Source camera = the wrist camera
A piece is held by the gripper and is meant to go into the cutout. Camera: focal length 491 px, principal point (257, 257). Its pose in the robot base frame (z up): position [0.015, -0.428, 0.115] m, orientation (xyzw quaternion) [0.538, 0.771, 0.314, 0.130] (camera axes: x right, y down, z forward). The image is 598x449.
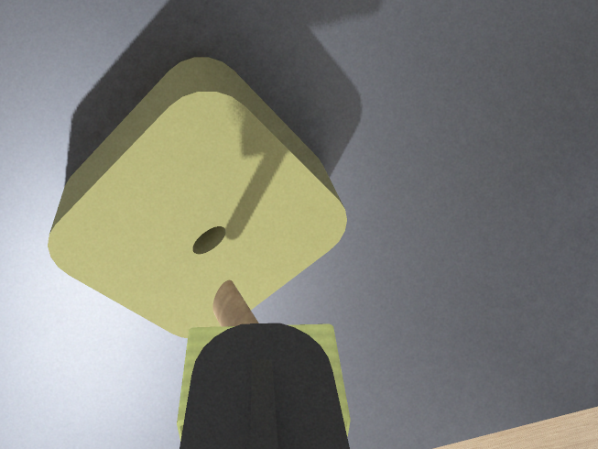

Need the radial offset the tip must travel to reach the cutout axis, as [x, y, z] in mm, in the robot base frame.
[-6.3, -4.9, 0.0]
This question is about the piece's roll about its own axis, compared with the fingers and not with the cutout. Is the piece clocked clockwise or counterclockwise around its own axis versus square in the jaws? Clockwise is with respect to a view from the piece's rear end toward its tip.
clockwise
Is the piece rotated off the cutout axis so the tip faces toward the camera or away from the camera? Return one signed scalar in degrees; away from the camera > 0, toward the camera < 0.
12.2
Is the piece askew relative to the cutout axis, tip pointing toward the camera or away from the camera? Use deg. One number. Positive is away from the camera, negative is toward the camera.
12.2
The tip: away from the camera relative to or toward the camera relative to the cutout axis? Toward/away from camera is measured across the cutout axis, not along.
away
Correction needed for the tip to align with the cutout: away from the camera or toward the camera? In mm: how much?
8 mm toward
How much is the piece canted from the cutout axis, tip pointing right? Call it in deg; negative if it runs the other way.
-12.2
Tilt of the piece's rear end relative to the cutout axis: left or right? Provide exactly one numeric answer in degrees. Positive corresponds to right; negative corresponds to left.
12.2
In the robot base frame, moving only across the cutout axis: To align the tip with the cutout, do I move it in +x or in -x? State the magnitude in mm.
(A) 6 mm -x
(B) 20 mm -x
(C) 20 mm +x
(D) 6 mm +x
A
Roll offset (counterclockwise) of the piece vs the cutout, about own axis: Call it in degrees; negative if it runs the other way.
23.1
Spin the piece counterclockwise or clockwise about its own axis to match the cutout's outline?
clockwise
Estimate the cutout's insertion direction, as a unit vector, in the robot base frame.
[0.00, 0.00, -1.00]
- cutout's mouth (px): (209, 240)
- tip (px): (223, 297)
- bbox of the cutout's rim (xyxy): [192, 226, 225, 254]
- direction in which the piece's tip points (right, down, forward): [-0.33, -0.41, 0.85]
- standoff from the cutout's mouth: 12 mm
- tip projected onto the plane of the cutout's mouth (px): (219, 264)
